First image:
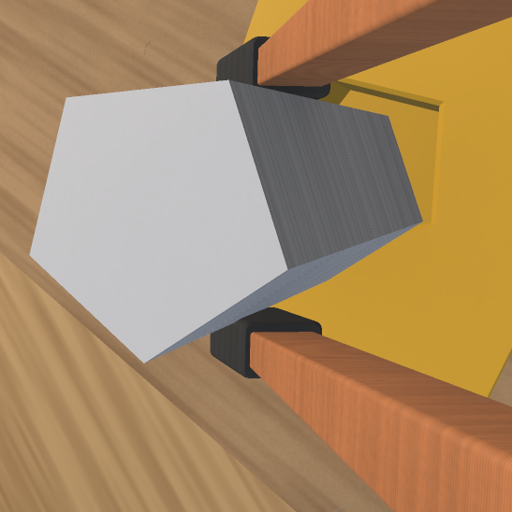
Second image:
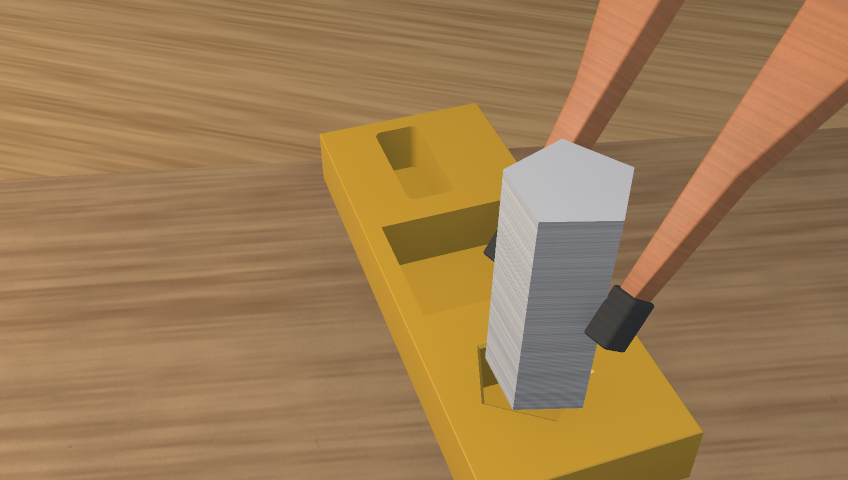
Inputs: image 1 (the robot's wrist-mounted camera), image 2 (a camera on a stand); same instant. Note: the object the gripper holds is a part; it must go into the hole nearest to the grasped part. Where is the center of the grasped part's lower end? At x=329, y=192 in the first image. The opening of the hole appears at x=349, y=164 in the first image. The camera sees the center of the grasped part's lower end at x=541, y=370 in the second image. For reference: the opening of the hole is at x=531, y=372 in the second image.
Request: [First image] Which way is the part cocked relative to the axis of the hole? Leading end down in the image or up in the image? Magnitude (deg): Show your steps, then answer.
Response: Leading end at x=329, y=192
50 mm back along its center line: x=239, y=203
If it were straight, that would be at x=242, y=190
The difference has a component of 13.0 px down in the image
At about 6.29 px/mm, that's 13.0 / 6.29 = 2.1 mm
Its tail end leans asin(2.1 / 50) = 2° that way, so its leading end points up in the image
Answer: 2° up
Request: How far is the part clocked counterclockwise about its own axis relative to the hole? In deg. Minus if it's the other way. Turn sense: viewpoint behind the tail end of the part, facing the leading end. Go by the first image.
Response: 19
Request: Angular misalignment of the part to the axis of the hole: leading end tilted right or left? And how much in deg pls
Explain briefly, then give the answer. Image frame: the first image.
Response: Leading end at x=329, y=192
50 mm back along its center line: x=239, y=203
If it were straight, that would be at x=242, y=190
The difference has a component of 3.0 px left
At about 6.1 px/mm, that's 3.0 / 6.1 = 0.5 mm
Its tail end leans asin(0.5 / 50) = 1° that way, so its leading end points right
Answer: 1° right
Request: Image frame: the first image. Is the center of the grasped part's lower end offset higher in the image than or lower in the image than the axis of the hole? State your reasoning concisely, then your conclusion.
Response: Leading end at x=329, y=192, hole at x=349, y=164
Gap along the axis ≈ 8.4 mm
Pushed straight in, it lands at x=339, y=192
Its miss has a component of 27.9 px down in the image
Scale that way ≈ 4.52 px/mm
Offset = 27.9 / 4.52 = 6.2 mm
Answer: Lower
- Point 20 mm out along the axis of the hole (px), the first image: x=324, y=161
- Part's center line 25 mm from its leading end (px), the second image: x=549, y=320
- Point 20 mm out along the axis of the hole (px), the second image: x=535, y=333
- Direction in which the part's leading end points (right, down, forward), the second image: [-0.02, 0.72, 0.70]
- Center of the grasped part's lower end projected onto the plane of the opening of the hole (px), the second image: x=539, y=386
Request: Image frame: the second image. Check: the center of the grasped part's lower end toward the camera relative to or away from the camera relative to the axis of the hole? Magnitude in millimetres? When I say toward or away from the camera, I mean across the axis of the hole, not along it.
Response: 5.5 mm toward
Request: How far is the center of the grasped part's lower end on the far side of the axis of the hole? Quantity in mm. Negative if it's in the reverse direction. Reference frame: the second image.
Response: -5.5
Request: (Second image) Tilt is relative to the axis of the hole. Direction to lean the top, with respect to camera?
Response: Away from the camera.
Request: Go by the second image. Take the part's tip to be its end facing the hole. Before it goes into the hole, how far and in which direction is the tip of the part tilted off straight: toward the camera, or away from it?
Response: 2° away from the camera
